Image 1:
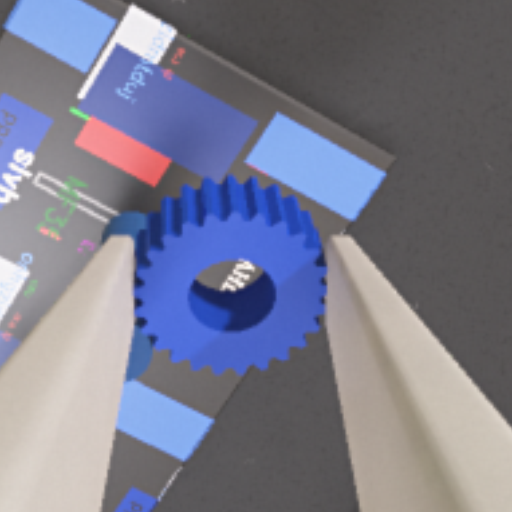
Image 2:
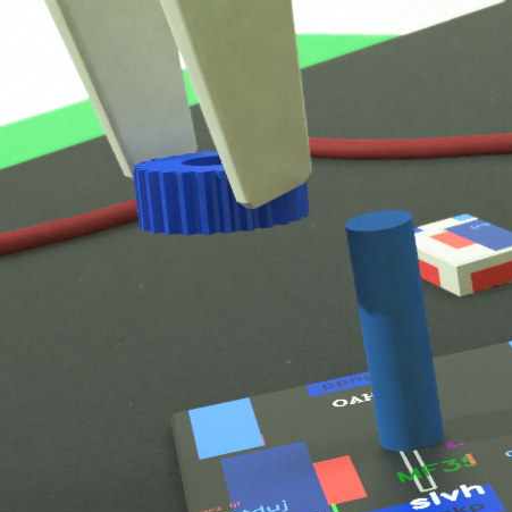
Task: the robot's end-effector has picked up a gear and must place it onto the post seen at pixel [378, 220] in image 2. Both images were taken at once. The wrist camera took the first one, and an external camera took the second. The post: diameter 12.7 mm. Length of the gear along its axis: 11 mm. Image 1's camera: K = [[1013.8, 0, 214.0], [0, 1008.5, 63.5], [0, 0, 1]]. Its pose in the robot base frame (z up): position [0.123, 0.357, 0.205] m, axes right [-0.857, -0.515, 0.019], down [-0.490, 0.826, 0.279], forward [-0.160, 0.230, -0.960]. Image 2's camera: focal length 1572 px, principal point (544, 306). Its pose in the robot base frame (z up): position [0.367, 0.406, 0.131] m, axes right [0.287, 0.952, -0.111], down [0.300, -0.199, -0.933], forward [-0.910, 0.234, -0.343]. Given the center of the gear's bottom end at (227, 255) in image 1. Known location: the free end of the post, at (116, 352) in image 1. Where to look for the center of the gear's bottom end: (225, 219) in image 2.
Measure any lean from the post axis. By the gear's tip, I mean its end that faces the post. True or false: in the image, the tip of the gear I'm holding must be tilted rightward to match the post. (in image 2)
True

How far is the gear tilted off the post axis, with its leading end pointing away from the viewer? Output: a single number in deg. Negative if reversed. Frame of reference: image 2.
-6

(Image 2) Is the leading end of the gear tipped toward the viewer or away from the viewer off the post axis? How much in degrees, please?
6° toward
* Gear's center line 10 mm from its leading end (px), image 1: (231, 292)
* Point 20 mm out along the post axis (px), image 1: (106, 422)
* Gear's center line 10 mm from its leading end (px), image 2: (219, 166)
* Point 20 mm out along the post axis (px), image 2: (362, 116)
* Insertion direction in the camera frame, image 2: [0.11, 0.93, 0.34]
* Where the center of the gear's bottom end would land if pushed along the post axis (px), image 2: (228, 240)
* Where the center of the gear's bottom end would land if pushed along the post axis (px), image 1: (226, 244)

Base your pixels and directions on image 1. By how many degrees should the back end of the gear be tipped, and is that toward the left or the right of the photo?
2°, toward the left.

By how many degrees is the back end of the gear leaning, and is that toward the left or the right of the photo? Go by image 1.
2°, toward the right.

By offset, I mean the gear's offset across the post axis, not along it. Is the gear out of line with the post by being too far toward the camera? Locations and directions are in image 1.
Yes

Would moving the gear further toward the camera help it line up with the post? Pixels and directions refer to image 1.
No
